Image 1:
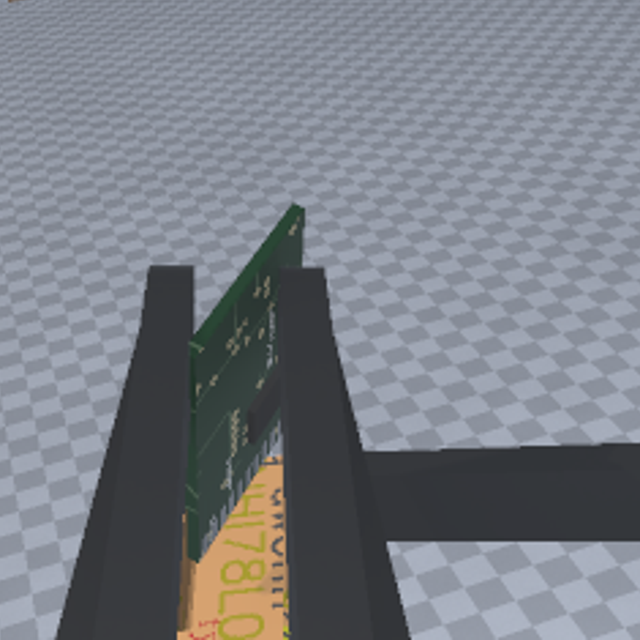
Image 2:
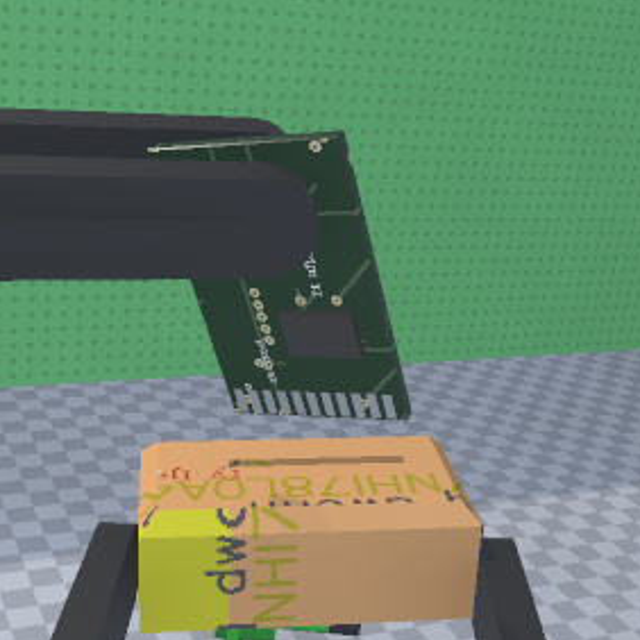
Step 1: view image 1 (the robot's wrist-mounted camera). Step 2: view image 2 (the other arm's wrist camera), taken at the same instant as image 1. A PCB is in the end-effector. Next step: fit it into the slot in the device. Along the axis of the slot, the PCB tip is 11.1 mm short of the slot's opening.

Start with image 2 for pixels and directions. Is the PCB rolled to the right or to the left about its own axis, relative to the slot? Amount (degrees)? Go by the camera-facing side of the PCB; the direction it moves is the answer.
Left, 30 degrees

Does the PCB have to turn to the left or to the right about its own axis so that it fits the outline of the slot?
Right

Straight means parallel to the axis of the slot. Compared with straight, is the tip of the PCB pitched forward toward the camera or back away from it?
The tip is pitched back away from the camera.

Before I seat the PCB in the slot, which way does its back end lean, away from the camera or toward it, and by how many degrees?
Toward the camera, by 12 degrees.

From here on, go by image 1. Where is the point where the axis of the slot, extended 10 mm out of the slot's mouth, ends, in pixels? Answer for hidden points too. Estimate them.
(175, 491)

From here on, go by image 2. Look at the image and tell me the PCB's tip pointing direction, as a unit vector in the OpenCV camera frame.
[0.23, 0.83, 0.50]

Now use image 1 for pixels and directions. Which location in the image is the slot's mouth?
(189, 556)

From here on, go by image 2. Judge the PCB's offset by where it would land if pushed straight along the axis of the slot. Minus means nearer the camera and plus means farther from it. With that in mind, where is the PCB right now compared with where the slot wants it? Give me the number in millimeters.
-8.7 mm

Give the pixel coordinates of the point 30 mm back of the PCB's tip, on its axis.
(259, 201)

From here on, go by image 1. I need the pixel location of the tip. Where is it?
(243, 482)

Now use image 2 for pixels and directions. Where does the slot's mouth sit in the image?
(317, 461)

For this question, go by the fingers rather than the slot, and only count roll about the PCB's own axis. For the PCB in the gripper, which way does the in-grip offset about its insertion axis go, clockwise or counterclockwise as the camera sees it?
clockwise

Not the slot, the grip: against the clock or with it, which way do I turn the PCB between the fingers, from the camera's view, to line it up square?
against

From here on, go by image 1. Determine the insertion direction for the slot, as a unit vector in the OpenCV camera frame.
[0.15, 0.93, 0.33]

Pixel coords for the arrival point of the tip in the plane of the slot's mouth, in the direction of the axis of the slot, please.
(257, 555)

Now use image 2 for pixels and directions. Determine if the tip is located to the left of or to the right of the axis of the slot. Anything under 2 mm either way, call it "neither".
neither

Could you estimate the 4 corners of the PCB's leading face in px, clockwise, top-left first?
(240, 406), (412, 413), (408, 421), (235, 414)

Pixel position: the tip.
(321, 413)

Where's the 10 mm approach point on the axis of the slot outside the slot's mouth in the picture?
(320, 393)

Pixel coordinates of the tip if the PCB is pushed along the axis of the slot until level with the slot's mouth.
(317, 492)

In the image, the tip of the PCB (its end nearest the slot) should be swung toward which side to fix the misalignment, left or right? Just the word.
left

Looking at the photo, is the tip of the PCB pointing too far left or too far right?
It's pointing too far right.

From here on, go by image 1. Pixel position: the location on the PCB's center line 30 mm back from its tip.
(246, 321)

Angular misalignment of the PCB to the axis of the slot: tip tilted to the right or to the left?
Left
